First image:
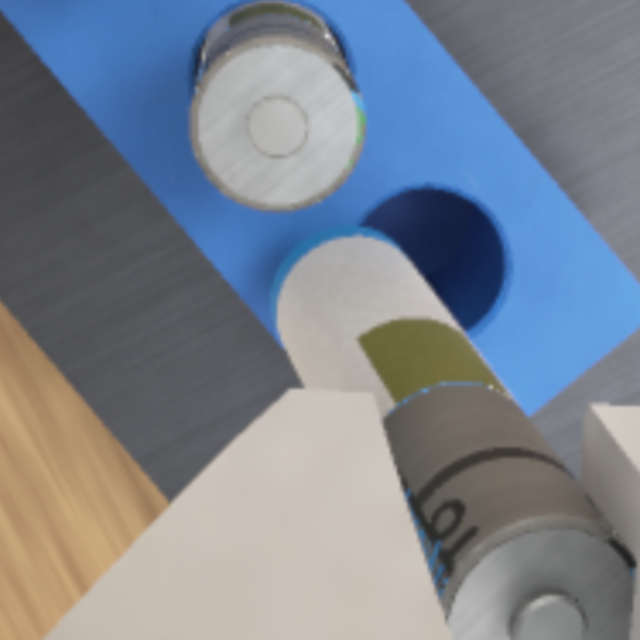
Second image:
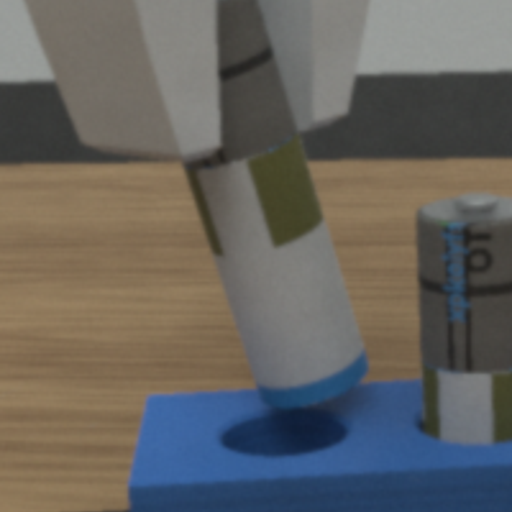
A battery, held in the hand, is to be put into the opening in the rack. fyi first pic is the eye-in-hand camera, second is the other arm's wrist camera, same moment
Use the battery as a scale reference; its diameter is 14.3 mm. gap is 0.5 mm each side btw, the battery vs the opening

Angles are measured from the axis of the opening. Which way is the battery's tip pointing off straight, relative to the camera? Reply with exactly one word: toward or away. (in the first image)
toward
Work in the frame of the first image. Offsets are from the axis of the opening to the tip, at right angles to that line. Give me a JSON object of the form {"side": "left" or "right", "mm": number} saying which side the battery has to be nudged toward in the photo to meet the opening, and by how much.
{"side": "right", "mm": 8.8}
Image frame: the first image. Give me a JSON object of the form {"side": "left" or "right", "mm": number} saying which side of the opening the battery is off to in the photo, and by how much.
{"side": "left", "mm": 8.8}
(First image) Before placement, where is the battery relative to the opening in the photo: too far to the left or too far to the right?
It's too far to the left.
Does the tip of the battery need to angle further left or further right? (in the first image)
Further right
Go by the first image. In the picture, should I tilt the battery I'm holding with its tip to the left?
No
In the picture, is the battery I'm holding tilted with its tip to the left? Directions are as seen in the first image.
Yes
